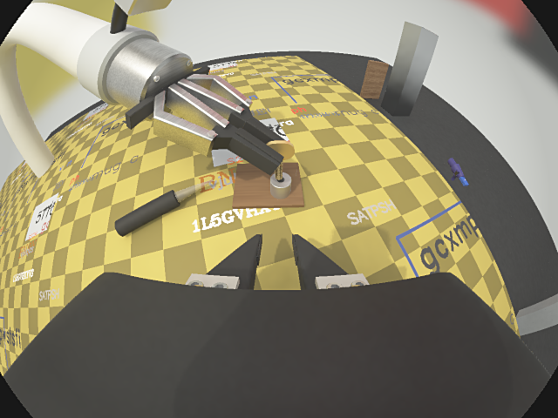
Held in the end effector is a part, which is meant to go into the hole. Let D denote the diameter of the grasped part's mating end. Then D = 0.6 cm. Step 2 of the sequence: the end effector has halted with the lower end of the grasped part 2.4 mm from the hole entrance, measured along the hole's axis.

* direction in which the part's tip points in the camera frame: [0.00, 0.58, 0.81]
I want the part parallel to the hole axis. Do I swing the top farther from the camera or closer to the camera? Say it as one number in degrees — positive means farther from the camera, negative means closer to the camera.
-2.4
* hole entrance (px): (280, 179)
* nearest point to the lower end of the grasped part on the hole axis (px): (280, 177)
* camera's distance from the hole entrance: 16.5 cm
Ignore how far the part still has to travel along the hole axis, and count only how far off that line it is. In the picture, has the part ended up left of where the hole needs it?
Yes
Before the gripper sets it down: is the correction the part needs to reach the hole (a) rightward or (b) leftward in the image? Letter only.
a
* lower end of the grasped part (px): (278, 177)
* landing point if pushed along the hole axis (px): (278, 179)
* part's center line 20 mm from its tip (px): (279, 158)
